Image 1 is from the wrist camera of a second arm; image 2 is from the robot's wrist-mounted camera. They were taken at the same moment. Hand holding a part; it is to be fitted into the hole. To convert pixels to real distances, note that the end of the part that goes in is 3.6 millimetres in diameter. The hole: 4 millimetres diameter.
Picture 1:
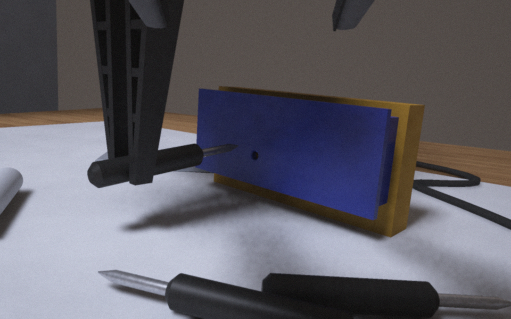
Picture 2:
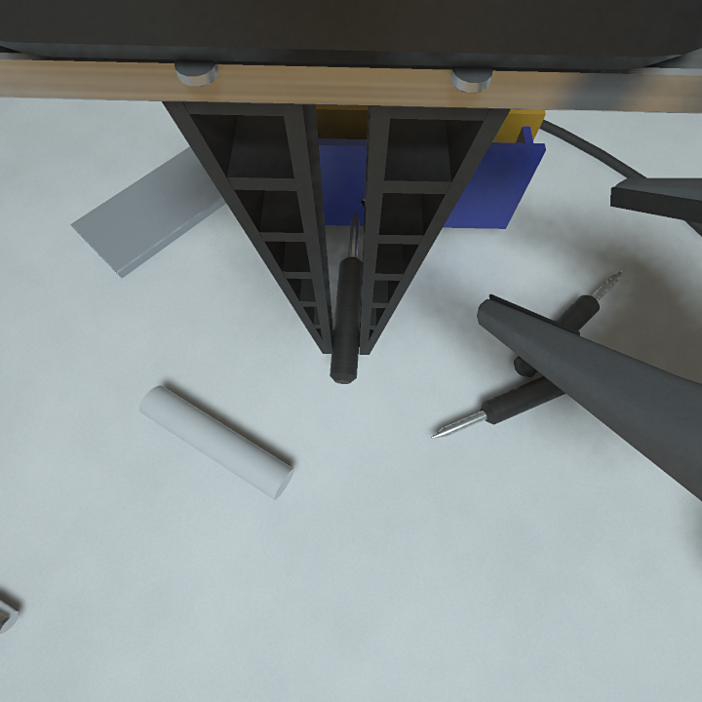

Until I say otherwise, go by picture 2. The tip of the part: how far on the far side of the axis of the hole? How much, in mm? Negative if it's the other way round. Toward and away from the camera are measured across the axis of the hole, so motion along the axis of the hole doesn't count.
-4.6

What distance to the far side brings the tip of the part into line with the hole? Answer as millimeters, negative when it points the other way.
4.6

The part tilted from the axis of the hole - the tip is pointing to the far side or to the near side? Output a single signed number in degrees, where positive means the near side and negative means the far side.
5

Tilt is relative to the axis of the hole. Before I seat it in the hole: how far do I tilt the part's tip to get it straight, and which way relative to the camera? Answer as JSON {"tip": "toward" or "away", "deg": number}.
{"tip": "away", "deg": 5}

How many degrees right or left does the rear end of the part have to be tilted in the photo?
3° right.

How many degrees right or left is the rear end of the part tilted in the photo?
3° left.
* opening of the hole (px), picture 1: (254, 155)
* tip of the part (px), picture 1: (238, 145)
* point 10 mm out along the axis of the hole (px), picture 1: (239, 157)
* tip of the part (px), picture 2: (356, 210)
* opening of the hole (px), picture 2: (365, 203)
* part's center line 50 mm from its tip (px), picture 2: (347, 328)
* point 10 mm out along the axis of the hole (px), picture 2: (365, 223)
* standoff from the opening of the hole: 7.5 mm
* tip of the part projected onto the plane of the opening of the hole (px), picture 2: (356, 195)
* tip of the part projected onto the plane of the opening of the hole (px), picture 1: (249, 144)
